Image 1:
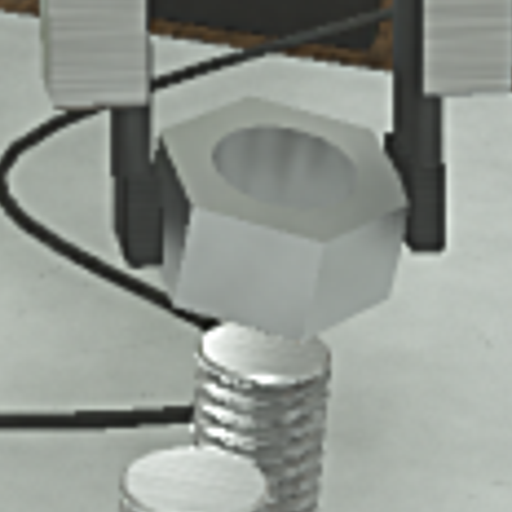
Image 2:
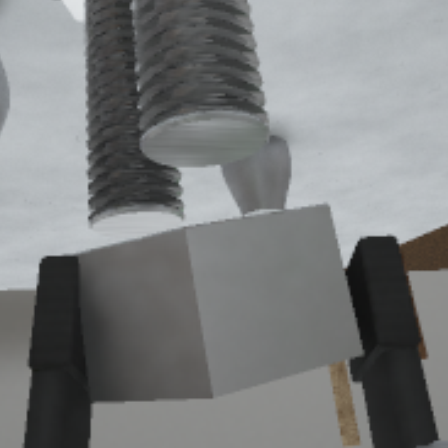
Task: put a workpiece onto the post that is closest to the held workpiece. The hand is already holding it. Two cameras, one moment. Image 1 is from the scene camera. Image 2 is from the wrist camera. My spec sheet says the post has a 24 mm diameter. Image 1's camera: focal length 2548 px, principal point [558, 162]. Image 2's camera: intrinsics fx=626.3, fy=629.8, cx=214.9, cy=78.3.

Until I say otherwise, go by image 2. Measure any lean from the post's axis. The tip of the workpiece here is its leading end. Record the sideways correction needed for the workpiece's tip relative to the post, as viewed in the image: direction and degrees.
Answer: Right, 4°

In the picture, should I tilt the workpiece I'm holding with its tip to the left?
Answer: No

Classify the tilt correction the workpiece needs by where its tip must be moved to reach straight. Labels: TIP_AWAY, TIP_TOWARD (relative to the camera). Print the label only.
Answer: TIP_AWAY

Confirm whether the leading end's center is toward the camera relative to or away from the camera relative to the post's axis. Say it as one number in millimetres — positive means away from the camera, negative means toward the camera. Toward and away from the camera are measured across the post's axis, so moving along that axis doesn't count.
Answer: -1

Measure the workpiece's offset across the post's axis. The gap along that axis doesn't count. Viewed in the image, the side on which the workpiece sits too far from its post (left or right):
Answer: Left

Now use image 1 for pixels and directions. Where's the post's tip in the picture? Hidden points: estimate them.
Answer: [265, 347]

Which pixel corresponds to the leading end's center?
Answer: [265, 264]

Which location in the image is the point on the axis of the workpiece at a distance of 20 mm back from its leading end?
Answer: [285, 168]

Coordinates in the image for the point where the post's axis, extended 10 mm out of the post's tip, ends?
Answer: [269, 295]

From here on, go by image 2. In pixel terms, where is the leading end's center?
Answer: [209, 230]

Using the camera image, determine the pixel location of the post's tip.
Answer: [206, 145]

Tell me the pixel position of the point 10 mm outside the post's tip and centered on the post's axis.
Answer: [212, 200]

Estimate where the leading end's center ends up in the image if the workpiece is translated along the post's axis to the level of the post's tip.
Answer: [200, 143]

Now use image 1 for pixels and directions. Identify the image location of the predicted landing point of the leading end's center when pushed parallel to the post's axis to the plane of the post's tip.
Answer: [258, 344]
